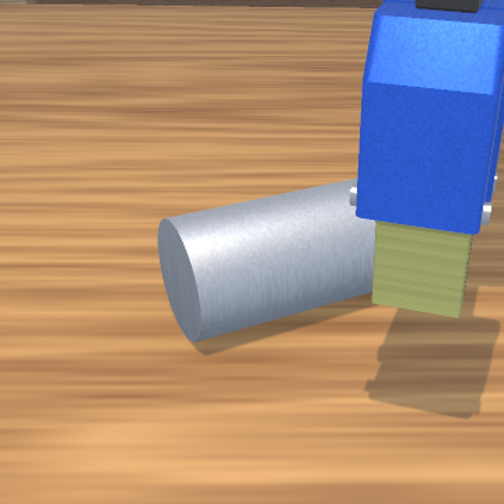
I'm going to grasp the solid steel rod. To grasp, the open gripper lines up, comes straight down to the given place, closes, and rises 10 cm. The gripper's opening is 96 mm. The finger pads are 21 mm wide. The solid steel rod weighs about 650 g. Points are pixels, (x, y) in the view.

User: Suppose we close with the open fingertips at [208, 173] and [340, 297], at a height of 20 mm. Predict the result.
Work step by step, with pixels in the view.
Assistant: Way in: clear.
The fingers overlap it by 17 mm from their tips.
Width at the pads: 36 mm
Once gripped, the pads press on it about 10° from head-on.
Weight: about 650 g
Center of mass: [293, 252], 1 mm horizontally from the middle of where it's gripped
The pads can hold that.
Answer: It's held firmly, and lifts cleanly.
